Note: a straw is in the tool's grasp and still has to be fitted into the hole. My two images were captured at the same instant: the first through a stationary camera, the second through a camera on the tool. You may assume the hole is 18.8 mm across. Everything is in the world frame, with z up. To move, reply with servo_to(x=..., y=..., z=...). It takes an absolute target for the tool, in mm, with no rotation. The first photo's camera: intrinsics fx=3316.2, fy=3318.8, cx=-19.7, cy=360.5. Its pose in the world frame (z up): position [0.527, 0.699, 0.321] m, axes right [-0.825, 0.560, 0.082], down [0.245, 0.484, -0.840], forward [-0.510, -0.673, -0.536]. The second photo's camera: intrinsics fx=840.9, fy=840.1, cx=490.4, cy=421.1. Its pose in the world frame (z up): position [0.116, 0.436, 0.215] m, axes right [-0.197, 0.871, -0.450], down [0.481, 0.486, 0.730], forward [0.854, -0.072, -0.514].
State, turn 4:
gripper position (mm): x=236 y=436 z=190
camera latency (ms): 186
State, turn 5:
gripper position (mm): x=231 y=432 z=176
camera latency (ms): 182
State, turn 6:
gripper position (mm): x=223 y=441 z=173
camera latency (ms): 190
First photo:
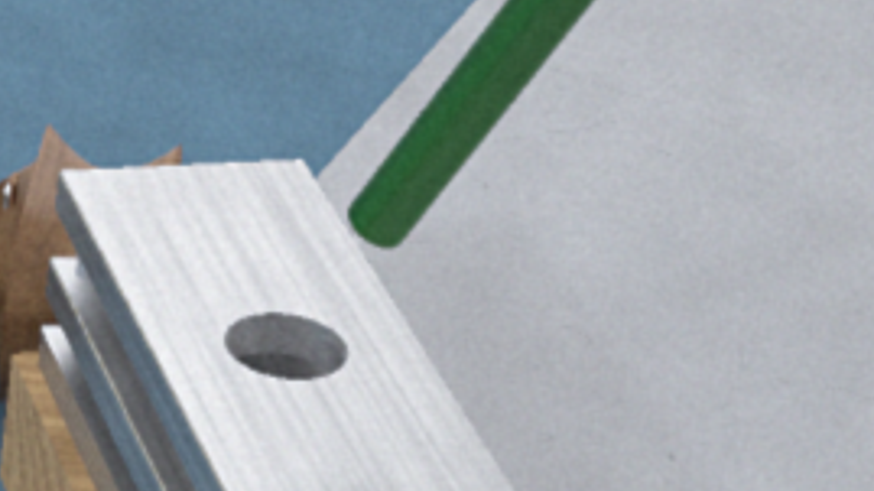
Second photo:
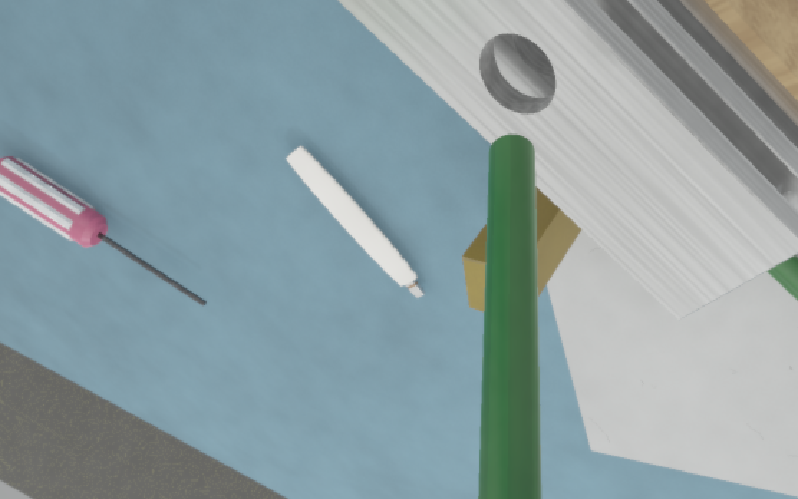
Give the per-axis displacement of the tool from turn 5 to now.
x=-8 y=9 z=-3

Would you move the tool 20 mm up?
servo_to(x=223, y=441, z=193)
